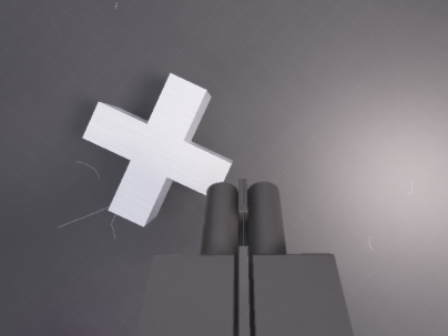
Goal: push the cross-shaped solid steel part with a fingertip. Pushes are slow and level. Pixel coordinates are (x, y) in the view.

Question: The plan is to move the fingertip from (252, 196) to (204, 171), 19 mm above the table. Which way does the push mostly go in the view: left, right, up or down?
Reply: left

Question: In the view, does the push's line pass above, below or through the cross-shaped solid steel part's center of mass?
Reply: Through it

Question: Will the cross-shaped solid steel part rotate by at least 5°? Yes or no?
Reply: No
